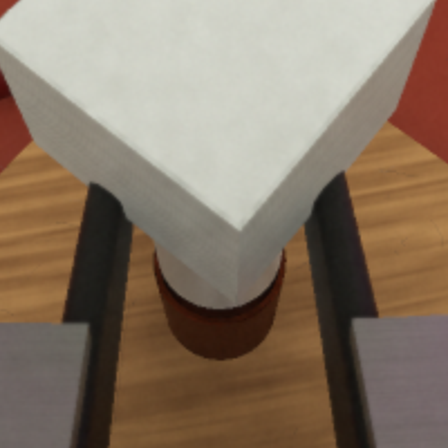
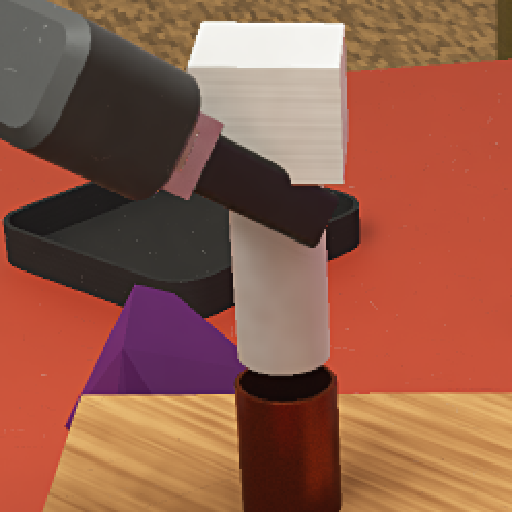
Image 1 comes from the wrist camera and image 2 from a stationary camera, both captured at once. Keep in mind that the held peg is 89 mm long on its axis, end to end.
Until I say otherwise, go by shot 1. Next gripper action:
It's lined up and straight, so slide it straight in.
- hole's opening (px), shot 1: (219, 260)
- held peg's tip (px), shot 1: (219, 248)
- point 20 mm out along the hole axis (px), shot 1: (219, 229)
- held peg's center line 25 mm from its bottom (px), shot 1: (218, 206)
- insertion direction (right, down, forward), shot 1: [0.00, 0.42, 0.91]
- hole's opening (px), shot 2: (285, 380)
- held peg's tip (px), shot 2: (284, 354)
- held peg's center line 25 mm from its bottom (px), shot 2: (280, 272)
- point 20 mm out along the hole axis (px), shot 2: (282, 315)
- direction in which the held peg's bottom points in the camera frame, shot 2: [-0.04, 0.87, 0.49]
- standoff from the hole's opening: 8.0 mm
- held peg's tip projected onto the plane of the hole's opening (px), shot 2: (285, 380)
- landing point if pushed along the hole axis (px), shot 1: (219, 260)
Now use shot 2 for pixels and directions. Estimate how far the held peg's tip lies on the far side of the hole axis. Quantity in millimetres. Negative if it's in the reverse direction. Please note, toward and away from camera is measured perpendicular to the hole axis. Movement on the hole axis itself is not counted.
0.0
